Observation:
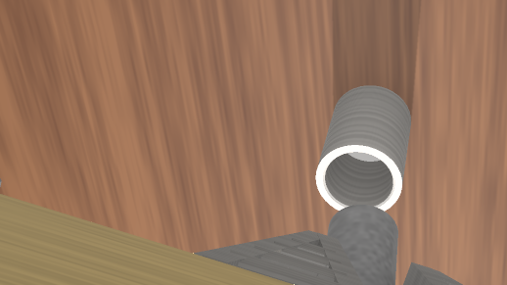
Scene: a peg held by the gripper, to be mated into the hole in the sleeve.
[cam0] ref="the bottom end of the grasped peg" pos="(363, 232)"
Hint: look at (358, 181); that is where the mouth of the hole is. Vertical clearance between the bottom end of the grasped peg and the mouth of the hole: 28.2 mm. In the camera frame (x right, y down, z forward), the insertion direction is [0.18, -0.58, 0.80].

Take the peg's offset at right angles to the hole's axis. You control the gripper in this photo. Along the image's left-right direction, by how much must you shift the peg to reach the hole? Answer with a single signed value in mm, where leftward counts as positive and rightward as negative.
+2 mm

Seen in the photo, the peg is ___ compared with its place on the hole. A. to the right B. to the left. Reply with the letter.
A

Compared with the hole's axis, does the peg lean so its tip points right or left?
left

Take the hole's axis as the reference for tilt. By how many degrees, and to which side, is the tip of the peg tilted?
2.9° to the left

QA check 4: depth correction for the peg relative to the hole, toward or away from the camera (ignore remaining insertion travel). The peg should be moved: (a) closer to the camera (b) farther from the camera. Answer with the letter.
b

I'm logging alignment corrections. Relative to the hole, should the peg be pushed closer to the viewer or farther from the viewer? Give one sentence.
It should be pushed farther from the viewer.

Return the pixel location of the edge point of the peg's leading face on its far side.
(357, 257)

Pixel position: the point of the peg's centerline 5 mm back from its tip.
(360, 257)

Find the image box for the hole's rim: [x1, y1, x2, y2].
[324, 152, 392, 209]

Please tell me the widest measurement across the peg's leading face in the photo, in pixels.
70

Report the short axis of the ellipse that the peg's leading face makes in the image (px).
53

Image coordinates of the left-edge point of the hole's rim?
(325, 174)

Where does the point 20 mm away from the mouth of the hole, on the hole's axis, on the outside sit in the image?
(342, 258)

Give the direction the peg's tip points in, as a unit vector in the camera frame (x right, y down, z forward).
[0.13, -0.60, 0.79]

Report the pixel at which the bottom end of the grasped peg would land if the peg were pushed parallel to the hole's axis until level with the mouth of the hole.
(384, 122)

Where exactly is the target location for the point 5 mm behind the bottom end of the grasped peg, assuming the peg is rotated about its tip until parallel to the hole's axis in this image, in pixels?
(358, 256)
